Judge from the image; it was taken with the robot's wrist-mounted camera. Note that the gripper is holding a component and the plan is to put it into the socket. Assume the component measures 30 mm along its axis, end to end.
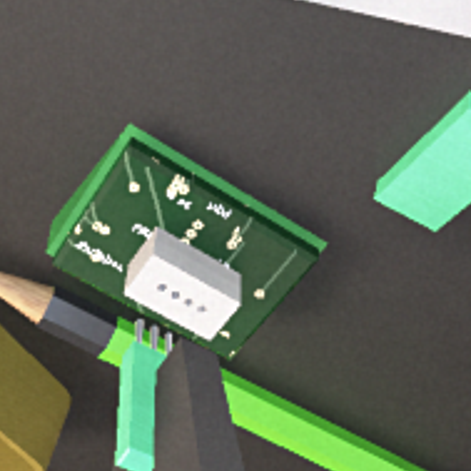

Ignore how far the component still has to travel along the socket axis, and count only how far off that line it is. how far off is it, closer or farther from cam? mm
closer, 1 mm
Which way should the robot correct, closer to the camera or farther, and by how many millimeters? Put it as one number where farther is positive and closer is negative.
+1 mm
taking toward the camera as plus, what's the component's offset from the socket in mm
+1 mm
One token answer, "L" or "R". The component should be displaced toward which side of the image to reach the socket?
R
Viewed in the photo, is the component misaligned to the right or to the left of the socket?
Left
